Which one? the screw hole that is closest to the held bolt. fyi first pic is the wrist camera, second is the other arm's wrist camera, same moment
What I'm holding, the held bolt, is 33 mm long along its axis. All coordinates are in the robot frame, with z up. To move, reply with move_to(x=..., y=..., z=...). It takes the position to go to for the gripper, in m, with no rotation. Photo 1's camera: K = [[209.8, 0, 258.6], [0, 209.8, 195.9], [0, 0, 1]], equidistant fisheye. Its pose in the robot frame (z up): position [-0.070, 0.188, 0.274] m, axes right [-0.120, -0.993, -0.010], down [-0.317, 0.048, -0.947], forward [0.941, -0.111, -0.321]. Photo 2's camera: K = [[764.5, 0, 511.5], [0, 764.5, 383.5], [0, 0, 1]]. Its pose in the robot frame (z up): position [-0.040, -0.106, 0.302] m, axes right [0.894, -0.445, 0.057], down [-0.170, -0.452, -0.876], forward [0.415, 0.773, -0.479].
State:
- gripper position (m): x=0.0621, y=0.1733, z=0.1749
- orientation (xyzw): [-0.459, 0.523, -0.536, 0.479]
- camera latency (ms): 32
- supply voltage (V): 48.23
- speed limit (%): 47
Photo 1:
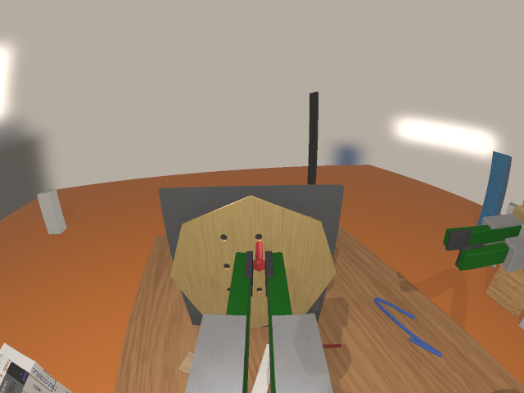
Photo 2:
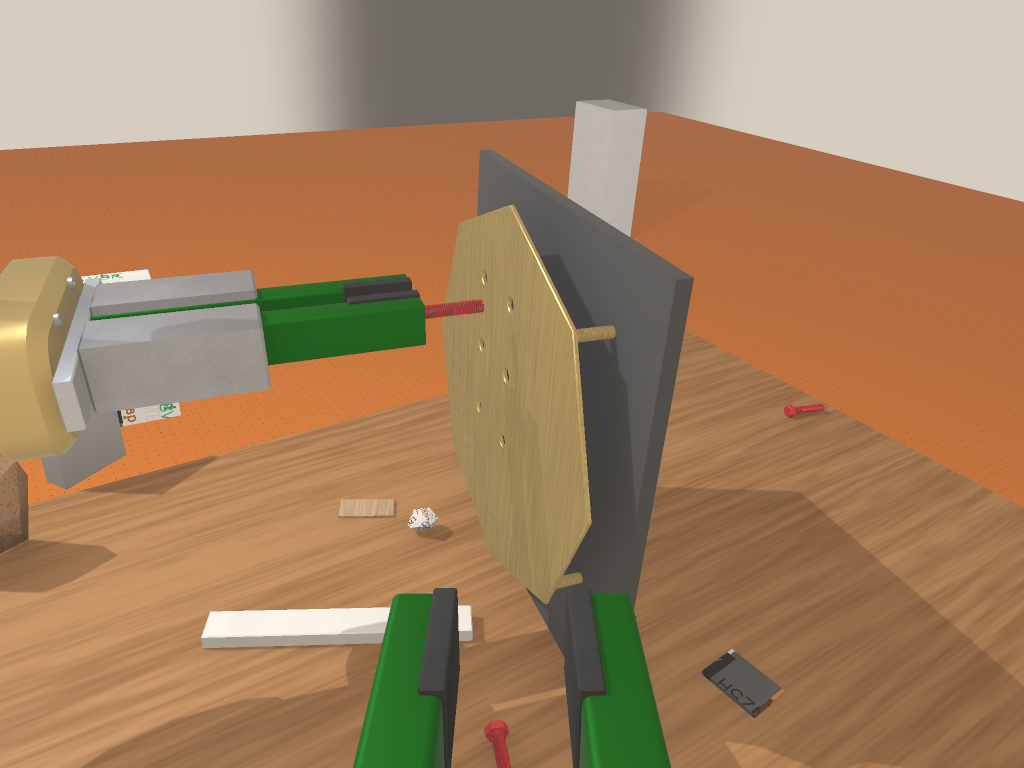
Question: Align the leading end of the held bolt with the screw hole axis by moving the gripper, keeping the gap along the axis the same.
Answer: move_to(x=0.0621, y=0.1732, z=0.1742)
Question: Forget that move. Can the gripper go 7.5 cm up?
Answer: move_to(x=0.0621, y=0.1733, z=0.2499)
